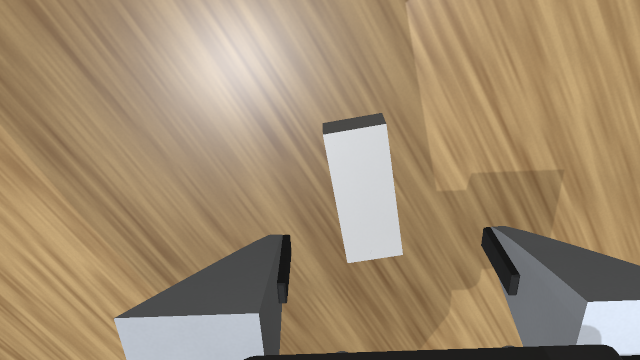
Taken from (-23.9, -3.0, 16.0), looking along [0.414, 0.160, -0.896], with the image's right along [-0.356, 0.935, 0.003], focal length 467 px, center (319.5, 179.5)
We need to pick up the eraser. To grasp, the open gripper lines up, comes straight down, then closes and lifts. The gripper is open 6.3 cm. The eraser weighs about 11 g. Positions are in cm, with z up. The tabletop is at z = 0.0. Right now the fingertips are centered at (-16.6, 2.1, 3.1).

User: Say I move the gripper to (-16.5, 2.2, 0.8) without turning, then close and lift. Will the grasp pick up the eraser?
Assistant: Yes

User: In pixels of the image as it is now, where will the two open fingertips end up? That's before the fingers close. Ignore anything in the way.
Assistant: (293, 212) and (461, 206)

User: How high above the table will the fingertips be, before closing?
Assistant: 0.8 cm

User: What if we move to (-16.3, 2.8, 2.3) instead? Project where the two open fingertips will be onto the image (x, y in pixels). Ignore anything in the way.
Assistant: (308, 243) and (488, 237)

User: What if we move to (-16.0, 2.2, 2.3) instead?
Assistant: (288, 246) and (467, 239)

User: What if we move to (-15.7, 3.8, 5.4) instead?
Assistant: (329, 329) and (540, 322)

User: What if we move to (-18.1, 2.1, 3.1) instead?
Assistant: (305, 208) and (504, 200)

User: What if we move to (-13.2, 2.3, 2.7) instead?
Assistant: (265, 312) and (436, 306)

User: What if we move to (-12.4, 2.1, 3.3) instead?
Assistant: (251, 339) and (424, 333)

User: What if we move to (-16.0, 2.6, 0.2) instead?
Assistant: (301, 217) and (461, 211)
